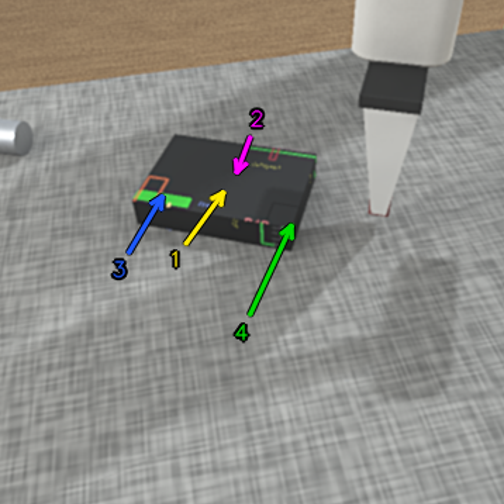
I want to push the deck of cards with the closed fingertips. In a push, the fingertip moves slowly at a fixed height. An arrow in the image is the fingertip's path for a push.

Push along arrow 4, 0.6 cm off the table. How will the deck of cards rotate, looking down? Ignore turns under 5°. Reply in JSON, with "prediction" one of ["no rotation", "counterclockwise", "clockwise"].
{"prediction": "counterclockwise"}
